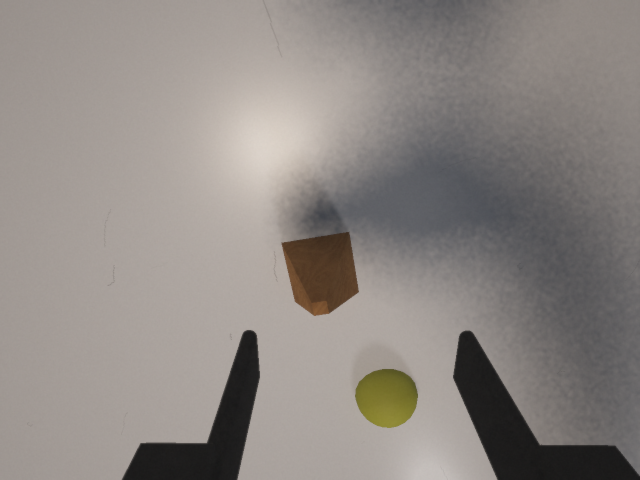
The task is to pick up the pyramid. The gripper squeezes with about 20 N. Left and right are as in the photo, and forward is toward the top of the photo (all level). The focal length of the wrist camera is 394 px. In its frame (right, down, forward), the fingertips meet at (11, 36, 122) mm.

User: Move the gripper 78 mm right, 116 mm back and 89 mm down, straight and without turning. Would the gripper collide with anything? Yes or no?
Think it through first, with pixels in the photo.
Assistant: Path of the gripper's tip: (356, 356) to (464, 418)
Height above the table: 87 mm to -1 mm
After 128 mm, a finger hits the dome at (390, 420).
Answer: Yes
